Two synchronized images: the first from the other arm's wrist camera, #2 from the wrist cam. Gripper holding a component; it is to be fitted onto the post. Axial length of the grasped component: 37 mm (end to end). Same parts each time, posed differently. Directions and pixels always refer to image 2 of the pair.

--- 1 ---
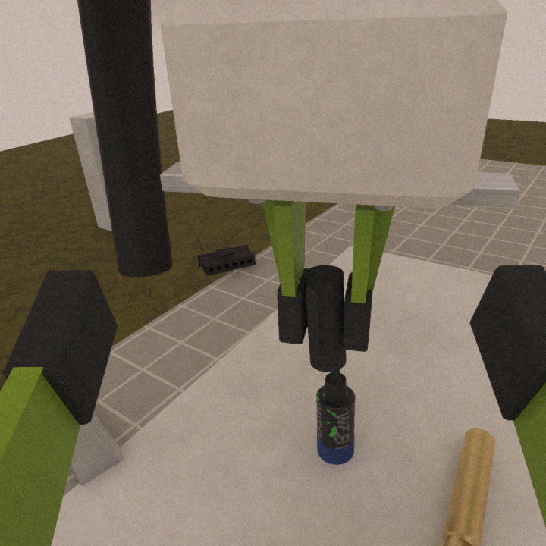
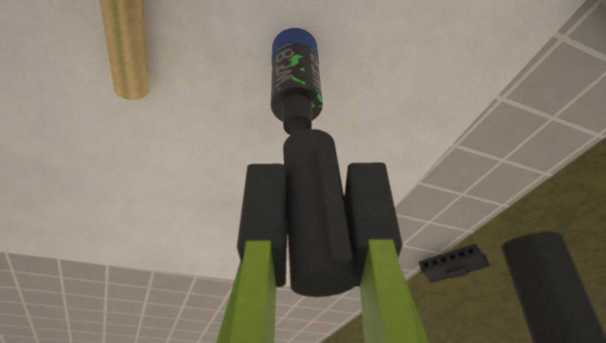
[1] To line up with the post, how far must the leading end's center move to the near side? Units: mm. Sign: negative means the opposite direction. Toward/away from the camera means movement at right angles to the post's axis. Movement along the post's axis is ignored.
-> -1
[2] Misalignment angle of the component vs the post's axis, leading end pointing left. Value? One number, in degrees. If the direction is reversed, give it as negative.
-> 2
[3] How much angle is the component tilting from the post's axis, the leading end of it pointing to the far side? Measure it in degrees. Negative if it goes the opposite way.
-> -2

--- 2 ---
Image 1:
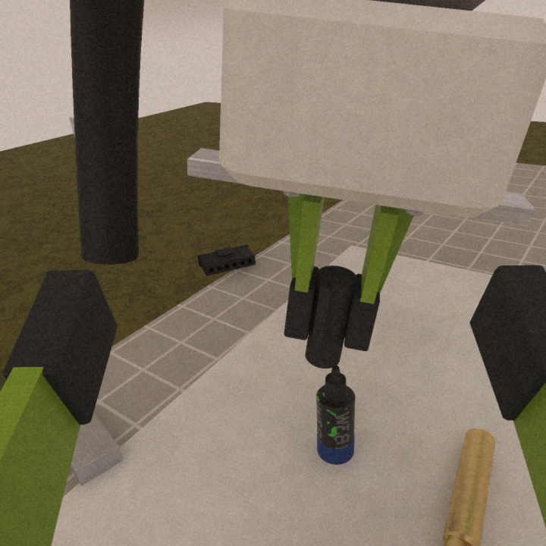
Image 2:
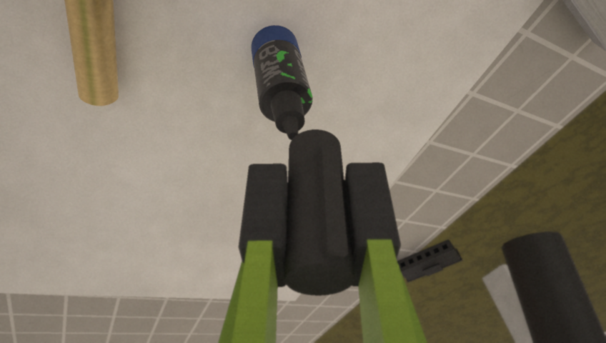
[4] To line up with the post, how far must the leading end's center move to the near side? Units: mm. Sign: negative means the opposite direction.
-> 4
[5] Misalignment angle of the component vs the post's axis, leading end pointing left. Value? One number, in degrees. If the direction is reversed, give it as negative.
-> -9

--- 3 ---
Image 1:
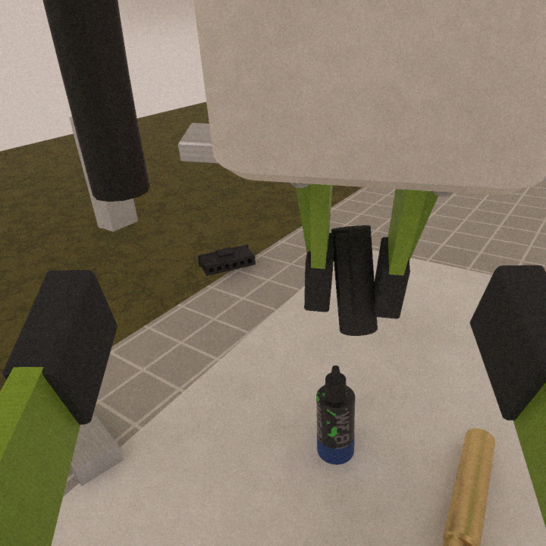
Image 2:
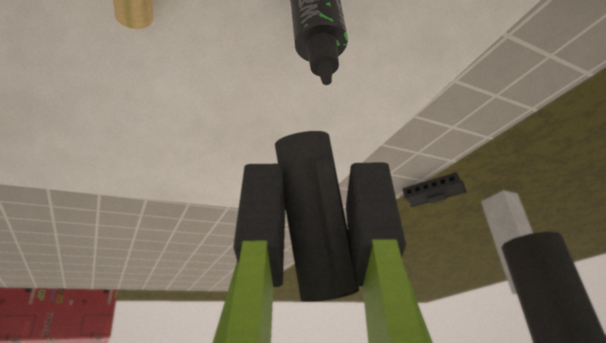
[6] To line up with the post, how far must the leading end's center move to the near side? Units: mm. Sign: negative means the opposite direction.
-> -1
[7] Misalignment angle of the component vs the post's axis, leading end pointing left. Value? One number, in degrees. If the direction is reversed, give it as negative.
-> 4
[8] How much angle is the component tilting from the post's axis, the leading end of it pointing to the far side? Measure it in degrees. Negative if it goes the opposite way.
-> -19
